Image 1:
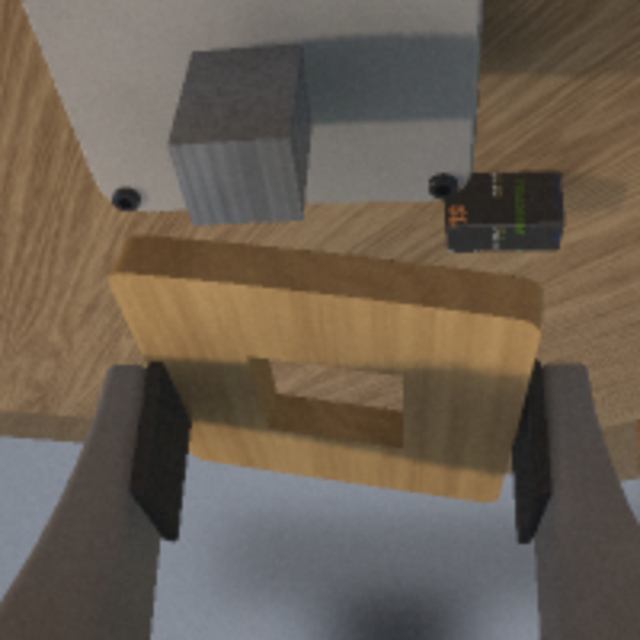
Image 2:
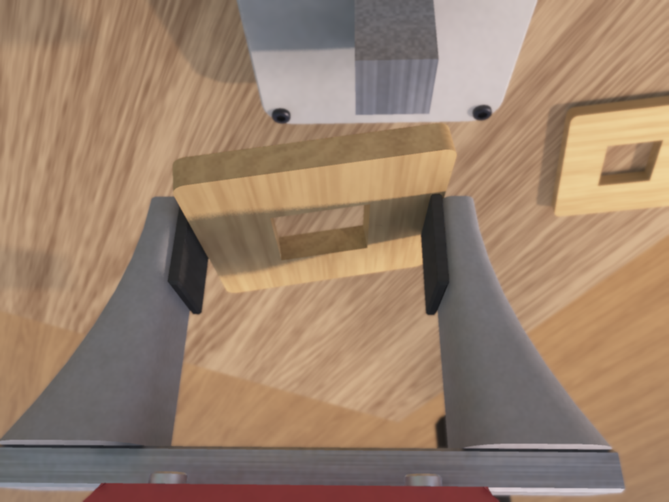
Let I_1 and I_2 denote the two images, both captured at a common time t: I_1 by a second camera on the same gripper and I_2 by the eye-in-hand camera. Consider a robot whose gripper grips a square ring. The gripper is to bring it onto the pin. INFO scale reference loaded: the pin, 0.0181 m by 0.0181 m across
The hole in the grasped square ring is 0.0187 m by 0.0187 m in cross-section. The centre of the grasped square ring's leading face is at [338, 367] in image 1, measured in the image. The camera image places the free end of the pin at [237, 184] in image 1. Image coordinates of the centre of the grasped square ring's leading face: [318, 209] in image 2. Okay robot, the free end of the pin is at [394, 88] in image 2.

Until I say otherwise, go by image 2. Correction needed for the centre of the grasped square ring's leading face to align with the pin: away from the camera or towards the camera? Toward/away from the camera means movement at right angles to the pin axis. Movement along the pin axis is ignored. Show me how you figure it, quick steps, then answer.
Image 2: leading end at [318, 209], pin at [394, 88]
Image 1: leading end at [338, 367], pin at [237, 184]
Let g be the gap along the axis, d the offset away from image 2's camera, and s the offset to the right in image 2
s ≈ -16.6 mm
In image 2 it looks 22.5 mm out along the axis: 0.75 g + 0.66 d + 0.06 s = 22.5
In image 1 it looks 21.2 mm out along the axis: 0.73 g - 0.66 d + 0.19 s = 21.2
Solving: g = 32.3 mm, d = -1.1 mm
Final answer: Away
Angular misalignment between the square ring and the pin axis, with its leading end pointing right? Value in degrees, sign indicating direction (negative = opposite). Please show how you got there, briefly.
Leading end at [318, 209]
10 mm back along its center line: [325, 253]
If it were straight, that would be at [317, 254]
The difference has a component of 8.0 px right
At about 5.07 px/mm, that's 8.0 / 5.07 = 1.6 mm
Its rear end leans asin(1.6 / 10) = 9° that way, so its leading end points left
Final answer: -9
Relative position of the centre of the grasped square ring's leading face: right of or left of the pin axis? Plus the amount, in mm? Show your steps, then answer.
Leading end at [318, 209], pin at [394, 88]
Gap along the axis ≈ 32.4 mm
Pushed straight on, it lands at [322, 86]
Its miss has a component of 72.1 px left
Scale that way ≈ 4.35 px/mm
Offset = 72.1 / 4.35 = 16.6 mm
Final answer: Left, 16.6 mm
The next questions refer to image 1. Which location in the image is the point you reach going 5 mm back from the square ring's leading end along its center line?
[330, 400]
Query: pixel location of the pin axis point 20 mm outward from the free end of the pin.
[221, 288]
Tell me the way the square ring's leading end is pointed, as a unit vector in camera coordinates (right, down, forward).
[0.17, -0.88, 0.43]
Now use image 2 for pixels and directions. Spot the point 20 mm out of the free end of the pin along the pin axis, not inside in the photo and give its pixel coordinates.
[397, 161]
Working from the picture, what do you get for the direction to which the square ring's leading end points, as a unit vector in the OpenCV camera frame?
[-0.15, -0.89, 0.43]
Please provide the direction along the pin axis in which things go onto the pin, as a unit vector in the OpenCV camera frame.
[0.01, -0.90, 0.43]
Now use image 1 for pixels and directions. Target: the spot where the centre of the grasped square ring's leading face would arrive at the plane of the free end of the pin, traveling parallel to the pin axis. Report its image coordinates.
[347, 185]
